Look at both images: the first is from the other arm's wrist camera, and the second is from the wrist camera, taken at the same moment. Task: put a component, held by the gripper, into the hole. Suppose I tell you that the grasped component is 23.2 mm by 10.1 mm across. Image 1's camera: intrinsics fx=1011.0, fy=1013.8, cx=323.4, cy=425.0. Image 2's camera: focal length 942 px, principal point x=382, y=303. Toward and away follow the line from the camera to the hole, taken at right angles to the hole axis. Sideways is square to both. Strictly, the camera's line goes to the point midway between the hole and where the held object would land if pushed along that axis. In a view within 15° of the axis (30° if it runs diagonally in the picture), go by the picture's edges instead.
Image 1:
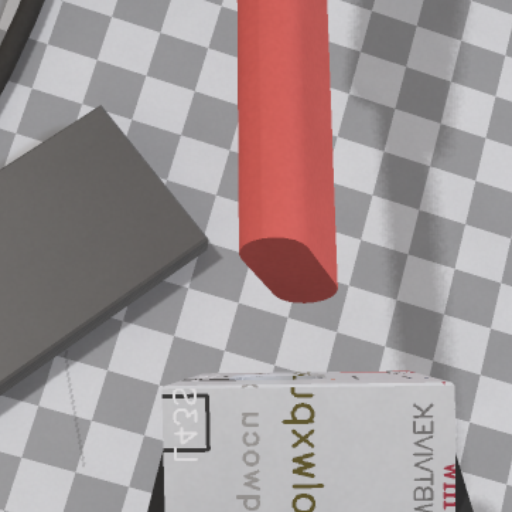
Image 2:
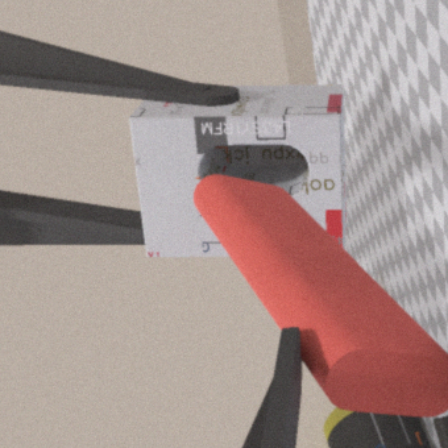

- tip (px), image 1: x=290, y=272
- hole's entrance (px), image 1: x=278, y=376
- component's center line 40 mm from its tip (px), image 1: x=285, y=41
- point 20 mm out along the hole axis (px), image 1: x=276, y=240
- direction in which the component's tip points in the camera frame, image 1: [0.03, 0.96, -0.29]
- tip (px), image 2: x=243, y=201
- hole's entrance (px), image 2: x=254, y=171
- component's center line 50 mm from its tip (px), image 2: x=313, y=284
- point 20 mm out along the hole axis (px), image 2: x=244, y=200
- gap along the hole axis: 15.3 mm
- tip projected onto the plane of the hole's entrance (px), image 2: x=250, y=179
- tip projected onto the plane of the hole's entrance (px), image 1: x=291, y=376

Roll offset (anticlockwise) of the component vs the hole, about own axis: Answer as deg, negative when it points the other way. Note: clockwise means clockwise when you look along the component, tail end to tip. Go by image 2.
-19

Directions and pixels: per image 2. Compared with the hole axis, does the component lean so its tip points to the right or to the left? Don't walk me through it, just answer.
left

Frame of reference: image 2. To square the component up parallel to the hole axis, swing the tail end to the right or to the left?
left

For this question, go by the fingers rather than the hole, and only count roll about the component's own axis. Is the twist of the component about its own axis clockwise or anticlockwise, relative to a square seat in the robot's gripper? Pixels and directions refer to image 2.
clockwise

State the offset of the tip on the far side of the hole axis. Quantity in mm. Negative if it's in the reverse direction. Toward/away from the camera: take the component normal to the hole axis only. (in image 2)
2.3

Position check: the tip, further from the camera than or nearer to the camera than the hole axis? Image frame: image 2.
further

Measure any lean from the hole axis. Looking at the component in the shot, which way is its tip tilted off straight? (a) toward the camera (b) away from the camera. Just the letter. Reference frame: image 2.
b

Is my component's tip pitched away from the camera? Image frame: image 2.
Yes.
